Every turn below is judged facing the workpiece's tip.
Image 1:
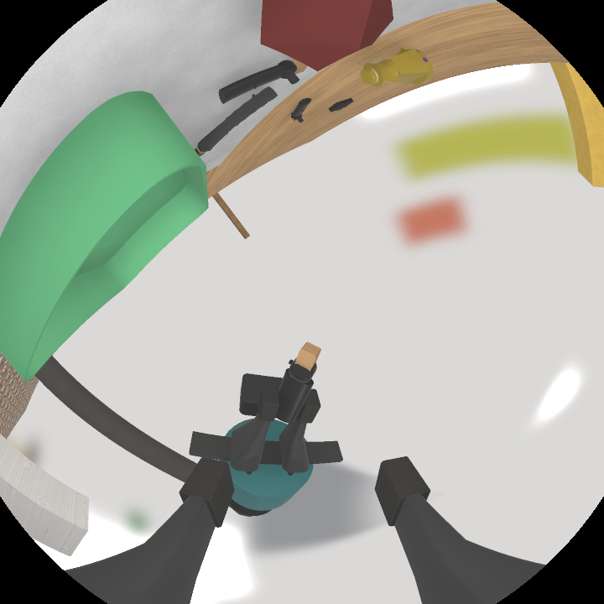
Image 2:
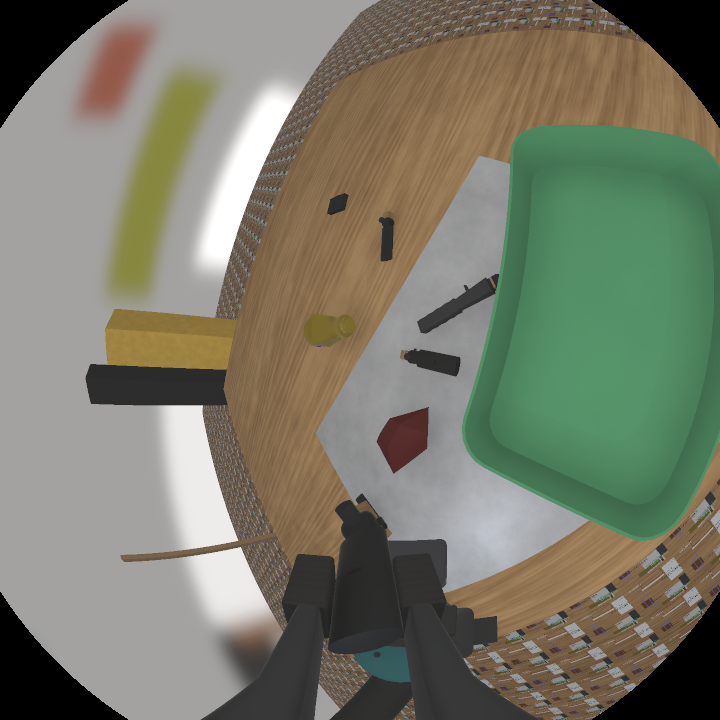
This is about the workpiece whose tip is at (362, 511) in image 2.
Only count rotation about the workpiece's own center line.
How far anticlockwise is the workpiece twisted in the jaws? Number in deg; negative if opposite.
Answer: -32

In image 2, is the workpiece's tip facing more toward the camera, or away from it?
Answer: away
